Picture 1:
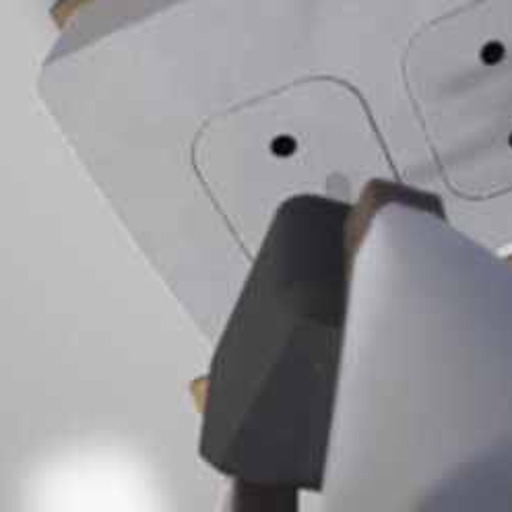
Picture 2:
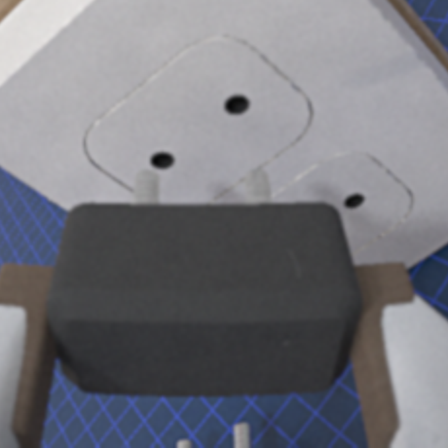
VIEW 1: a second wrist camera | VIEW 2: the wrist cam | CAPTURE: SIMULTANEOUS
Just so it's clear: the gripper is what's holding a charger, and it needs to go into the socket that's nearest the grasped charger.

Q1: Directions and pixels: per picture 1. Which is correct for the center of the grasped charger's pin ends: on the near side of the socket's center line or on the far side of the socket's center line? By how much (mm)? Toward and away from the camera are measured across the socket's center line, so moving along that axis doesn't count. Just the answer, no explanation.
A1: 0.7 mm to the far side

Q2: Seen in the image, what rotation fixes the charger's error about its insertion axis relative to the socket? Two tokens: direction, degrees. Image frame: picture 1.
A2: anticlockwise 43

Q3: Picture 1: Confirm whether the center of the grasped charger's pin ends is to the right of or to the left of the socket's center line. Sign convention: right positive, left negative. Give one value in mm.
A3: 0.5

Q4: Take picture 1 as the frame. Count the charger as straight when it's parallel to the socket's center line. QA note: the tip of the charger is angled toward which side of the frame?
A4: Right

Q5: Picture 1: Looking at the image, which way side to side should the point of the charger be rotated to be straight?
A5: Left

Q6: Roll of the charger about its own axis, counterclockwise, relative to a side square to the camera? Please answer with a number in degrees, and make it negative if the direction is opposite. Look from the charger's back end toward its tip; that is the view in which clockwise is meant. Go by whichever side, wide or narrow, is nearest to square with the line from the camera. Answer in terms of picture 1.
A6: -21
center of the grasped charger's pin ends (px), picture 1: (316, 225)
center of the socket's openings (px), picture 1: (305, 187)
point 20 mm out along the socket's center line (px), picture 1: (320, 256)
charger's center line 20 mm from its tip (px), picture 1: (317, 311)
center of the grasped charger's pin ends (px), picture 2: (202, 177)
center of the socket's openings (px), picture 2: (198, 133)
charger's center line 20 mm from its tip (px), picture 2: (203, 257)
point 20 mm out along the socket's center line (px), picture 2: (209, 211)
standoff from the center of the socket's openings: 10.9 mm
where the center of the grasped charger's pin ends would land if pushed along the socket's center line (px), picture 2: (197, 137)
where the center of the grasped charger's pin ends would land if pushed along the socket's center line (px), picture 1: (309, 189)

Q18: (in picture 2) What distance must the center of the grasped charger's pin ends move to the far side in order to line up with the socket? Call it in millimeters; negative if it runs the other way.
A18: -0.8

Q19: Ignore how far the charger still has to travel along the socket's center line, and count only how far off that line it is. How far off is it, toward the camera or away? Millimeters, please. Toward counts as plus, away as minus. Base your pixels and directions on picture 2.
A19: -0.8 mm
